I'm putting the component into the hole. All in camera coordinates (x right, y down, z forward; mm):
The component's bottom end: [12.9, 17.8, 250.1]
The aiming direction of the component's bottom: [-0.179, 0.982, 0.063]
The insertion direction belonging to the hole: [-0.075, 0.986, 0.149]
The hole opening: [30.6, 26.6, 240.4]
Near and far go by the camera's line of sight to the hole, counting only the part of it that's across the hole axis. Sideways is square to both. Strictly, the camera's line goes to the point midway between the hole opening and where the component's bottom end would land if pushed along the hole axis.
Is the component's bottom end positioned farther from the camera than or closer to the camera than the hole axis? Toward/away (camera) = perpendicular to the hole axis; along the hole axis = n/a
farther
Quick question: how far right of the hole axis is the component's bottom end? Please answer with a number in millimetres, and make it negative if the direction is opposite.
-19
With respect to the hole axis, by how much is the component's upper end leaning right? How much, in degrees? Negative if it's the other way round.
5.5
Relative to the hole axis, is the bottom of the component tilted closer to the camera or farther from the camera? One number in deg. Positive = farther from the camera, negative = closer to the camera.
-5.5
